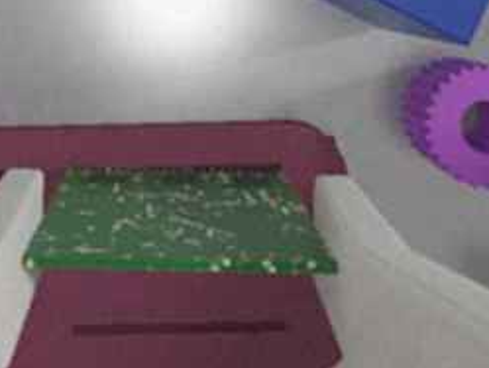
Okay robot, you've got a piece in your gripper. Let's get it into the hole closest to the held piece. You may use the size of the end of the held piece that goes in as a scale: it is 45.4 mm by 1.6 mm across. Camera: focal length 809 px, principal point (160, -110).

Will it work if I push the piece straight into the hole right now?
Not yet. Turn the piece 3° counterclockwise, as seen from its rear end. Then guide it straight in.
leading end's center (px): (175, 172)
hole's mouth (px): (175, 171)
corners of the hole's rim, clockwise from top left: (69, 168), (281, 163), (281, 173), (69, 178)
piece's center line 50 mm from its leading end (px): (178, 245)
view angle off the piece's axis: 12°
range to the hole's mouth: 18.6 cm
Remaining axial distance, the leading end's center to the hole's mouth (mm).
Hard to tell when looking along the axis: roughly 0 to 6 mm. A look from the side would help.
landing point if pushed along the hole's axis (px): (175, 170)
